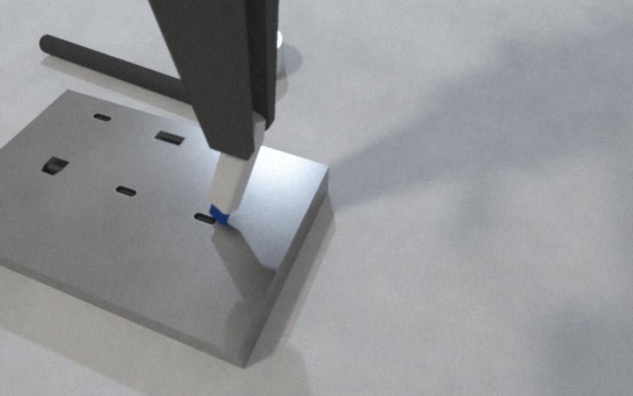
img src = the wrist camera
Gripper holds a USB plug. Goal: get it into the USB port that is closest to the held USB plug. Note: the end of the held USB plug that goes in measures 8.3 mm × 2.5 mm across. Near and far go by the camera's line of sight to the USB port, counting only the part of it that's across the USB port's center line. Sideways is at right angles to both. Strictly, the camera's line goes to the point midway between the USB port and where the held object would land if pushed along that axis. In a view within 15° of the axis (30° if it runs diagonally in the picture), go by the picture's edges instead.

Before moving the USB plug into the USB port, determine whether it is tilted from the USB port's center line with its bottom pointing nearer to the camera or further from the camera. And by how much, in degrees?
6° nearer

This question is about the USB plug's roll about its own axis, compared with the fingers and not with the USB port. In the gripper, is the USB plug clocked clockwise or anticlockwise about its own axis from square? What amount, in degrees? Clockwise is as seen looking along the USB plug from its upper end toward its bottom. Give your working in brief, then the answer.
Across its bottom, its midline runs from (209,211) to (225,225)
Square in the fingers, that would run from (207,213) to (227,223)
So it's rolled about 22° clockwise
So: 22° clockwise

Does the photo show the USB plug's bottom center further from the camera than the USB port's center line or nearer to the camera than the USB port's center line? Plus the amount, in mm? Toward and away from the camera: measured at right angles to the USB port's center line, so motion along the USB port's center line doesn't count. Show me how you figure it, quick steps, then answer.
Bottom at (217,218), USB port at (205,218)
Gap along the axis ≈ 0.9 mm
Pushed straight in, it lands at (218,219)
Its miss has a component of 5.5 px nearer to the camera
Scale that way ≈ 2.25 px/mm
Offset = 5.5 / 2.25 = 2.4 mm
So: 2.4 mm nearer

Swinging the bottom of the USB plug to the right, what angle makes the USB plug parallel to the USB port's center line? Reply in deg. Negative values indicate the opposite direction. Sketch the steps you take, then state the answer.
Bottom at (217,218)
20 mm back along its center line: (232,174)
If it were straight, that would be at (205,183)
The difference has a component of 28.3 px to the right
At about 3.13 px/mm, that's 28.3 / 3.13 = 9.0 mm
Its upper end leans asin(9.0 / 20) = 27° that way, so its bottom points to the left
So: 27

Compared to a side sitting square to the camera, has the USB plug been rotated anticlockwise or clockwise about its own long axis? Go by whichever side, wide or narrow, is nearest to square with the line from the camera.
clockwise

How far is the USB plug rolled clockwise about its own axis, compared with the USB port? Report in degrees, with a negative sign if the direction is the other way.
18

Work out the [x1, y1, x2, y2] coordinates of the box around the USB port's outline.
[193, 212, 216, 224]

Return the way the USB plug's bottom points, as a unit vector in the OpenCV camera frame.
[-0.37, 0.74, 0.56]

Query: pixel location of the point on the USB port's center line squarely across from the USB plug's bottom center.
(204,217)
